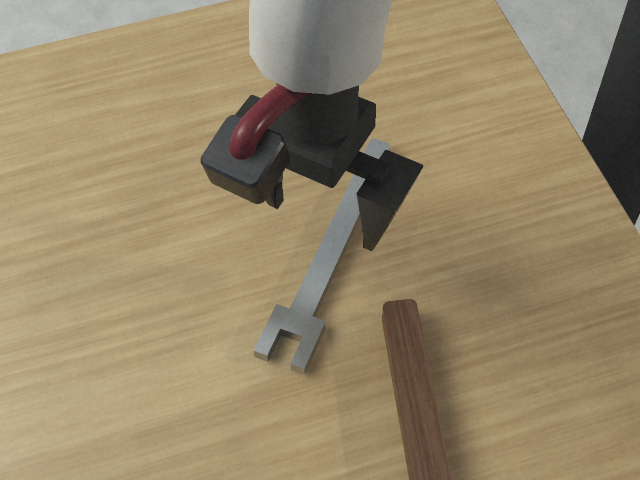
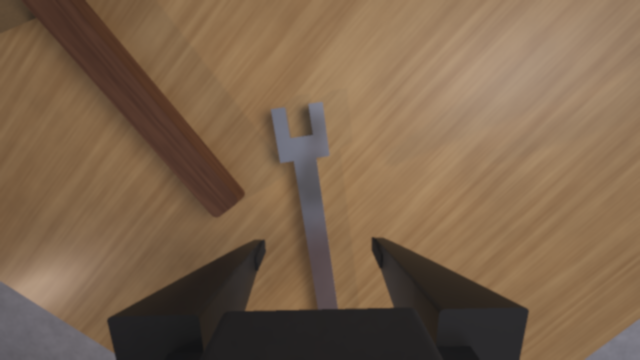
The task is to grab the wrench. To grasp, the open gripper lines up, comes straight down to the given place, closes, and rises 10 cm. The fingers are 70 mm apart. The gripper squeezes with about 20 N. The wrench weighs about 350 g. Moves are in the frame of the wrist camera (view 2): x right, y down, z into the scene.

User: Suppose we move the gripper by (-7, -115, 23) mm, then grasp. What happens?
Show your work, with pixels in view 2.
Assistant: Open fingertips: (263, 85) and (356, 84)
Their height above the table: 4 mm
Way in: clear.
Between the pads: nothing. They close 8 mm to the side of it.
Answer: The fingers miss it, and close on air.
